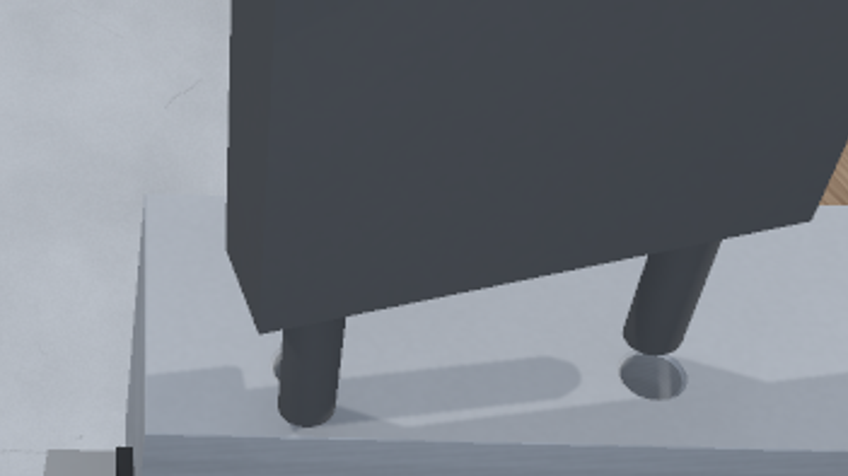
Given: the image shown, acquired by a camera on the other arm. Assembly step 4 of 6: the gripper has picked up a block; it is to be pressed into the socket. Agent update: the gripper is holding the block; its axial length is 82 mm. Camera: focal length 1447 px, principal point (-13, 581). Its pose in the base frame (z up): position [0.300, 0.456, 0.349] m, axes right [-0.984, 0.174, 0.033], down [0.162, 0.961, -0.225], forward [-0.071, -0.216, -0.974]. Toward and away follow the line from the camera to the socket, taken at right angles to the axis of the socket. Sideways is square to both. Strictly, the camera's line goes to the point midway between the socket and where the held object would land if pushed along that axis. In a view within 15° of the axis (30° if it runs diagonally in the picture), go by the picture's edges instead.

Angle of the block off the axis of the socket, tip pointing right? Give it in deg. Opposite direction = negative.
6

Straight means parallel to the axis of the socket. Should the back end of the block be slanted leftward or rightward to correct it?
It should be slanted rightward.

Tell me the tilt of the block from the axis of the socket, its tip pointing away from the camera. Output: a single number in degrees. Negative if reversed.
0

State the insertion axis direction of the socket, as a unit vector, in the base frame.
[0.00, 0.33, -0.94]

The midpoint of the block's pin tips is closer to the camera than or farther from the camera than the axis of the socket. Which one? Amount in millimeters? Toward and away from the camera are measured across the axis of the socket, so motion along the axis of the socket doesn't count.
closer, 2.3 mm

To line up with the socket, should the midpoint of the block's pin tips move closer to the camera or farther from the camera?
farther

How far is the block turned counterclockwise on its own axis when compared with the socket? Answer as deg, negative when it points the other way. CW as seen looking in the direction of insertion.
13

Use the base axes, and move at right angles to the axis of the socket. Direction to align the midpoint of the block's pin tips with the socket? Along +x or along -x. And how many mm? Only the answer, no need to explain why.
-x, 1.1 mm

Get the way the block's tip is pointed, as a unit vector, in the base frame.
[-0.08, 0.39, -0.92]

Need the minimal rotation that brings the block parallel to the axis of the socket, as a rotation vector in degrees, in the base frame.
[-3, -4, -2]

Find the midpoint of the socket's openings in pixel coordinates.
(476, 370)

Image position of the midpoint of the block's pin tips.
(478, 375)

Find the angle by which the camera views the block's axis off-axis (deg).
43°

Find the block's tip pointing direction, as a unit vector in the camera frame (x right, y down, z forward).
[0.12, 0.56, 0.82]

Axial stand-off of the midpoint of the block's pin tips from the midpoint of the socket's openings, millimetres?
1.9 mm

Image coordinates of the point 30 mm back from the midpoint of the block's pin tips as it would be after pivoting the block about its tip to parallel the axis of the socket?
(605, 54)

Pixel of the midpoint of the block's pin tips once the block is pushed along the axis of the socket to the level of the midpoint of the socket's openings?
(471, 391)
